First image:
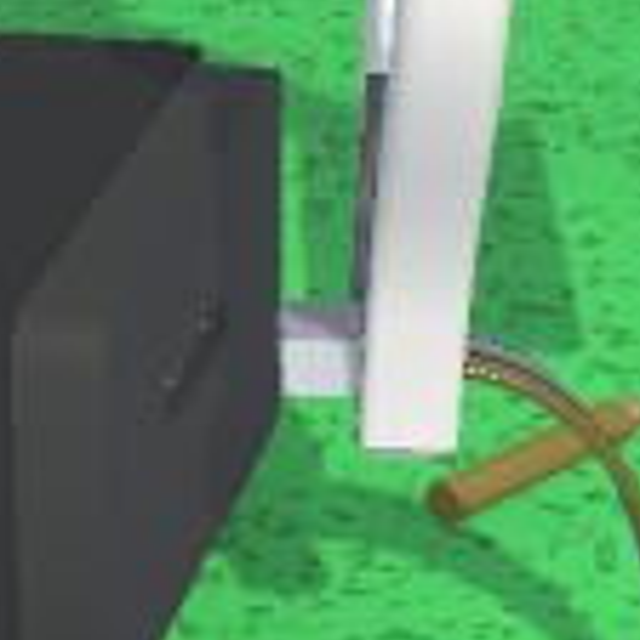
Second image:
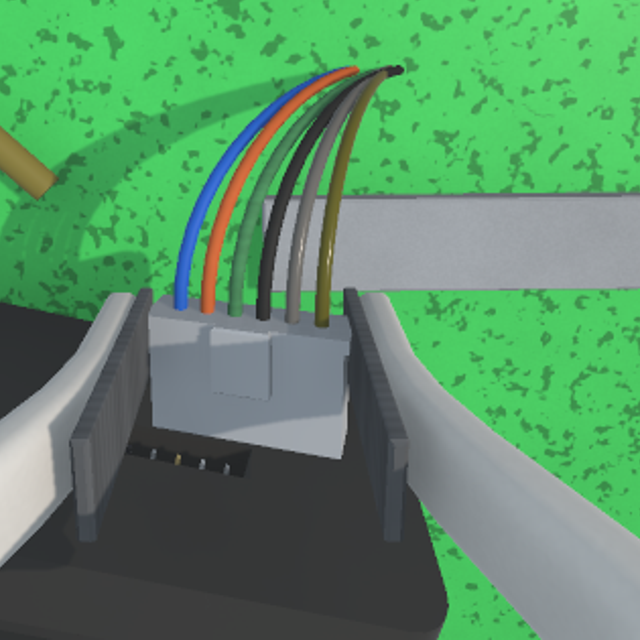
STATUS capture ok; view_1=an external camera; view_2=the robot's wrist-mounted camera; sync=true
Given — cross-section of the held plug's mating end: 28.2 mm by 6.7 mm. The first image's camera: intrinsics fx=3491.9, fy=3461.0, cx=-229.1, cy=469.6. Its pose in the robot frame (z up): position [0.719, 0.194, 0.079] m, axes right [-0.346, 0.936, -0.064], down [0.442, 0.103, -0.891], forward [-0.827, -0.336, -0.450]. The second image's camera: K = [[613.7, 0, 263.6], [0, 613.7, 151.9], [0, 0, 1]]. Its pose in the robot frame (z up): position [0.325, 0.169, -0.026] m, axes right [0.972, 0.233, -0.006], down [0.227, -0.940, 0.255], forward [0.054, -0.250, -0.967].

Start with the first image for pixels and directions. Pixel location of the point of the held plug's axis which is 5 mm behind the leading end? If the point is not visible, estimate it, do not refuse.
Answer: (321, 346)
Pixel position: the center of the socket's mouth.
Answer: (197, 359)
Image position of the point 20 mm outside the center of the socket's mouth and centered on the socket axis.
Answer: (353, 374)
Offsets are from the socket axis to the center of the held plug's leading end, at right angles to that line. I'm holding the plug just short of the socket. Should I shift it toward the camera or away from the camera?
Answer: I should shift it away from the camera.
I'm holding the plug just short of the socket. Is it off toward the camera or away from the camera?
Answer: It's off toward the camera.
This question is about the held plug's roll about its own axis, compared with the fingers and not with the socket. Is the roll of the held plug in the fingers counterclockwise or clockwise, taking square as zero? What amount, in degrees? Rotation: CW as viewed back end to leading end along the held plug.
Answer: clockwise, 14.7°
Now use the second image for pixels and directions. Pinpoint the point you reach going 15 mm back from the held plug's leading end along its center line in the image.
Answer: (249, 337)
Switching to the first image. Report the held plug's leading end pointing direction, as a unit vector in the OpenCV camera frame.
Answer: [-0.99, -0.04, 0.11]
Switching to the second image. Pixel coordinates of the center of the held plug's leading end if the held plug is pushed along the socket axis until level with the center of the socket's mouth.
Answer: (230, 499)
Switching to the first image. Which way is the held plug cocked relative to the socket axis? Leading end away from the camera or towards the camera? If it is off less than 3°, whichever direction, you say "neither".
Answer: towards
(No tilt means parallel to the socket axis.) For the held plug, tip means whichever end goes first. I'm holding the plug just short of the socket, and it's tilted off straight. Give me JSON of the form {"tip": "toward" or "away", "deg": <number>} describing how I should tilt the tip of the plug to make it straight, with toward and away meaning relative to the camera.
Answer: {"tip": "away", "deg": 13.4}
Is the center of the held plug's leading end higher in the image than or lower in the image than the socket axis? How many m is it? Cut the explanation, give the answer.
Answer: higher, 0.0027 m
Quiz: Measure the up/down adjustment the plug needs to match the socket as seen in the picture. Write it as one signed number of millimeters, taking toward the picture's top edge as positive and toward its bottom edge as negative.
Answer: -2.7 mm
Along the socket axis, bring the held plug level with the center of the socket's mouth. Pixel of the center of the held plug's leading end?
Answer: (175, 335)
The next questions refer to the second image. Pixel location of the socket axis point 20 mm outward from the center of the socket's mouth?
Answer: (192, 343)
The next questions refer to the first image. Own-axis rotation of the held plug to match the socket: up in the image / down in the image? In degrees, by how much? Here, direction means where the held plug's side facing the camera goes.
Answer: down, 14.7°
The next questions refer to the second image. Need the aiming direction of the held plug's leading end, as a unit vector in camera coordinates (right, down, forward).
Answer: [0.00, 0.98, 0.21]
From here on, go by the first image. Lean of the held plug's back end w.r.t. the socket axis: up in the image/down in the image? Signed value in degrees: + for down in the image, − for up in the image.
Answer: -3.2
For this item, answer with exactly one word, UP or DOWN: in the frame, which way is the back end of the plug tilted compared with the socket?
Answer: UP
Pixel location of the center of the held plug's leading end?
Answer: (280, 345)
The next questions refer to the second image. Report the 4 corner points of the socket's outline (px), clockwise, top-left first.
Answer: (90, 415), (251, 448), (250, 479), (77, 444)
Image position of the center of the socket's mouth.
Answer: (168, 446)
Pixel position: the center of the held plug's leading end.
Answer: (249, 429)
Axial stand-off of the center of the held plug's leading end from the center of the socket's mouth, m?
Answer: 0.0132 m
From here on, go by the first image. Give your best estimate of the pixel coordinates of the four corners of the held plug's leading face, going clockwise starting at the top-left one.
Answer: (278, 299), (284, 339), (281, 394), (276, 350)
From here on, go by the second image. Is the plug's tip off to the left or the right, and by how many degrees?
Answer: The right, 13.7°
